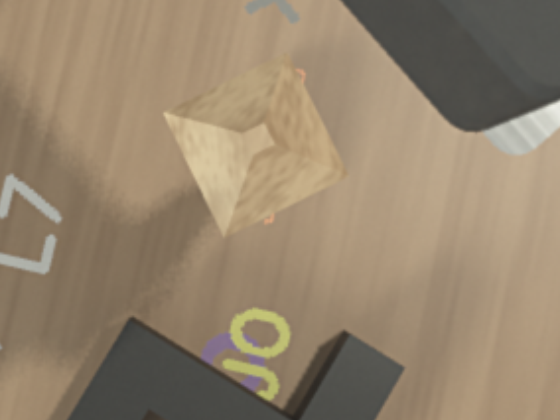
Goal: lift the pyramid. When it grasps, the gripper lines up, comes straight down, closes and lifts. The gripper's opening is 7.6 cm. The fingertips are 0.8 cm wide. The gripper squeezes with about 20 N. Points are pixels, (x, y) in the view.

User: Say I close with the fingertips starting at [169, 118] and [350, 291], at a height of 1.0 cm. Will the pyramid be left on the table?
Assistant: Yes.
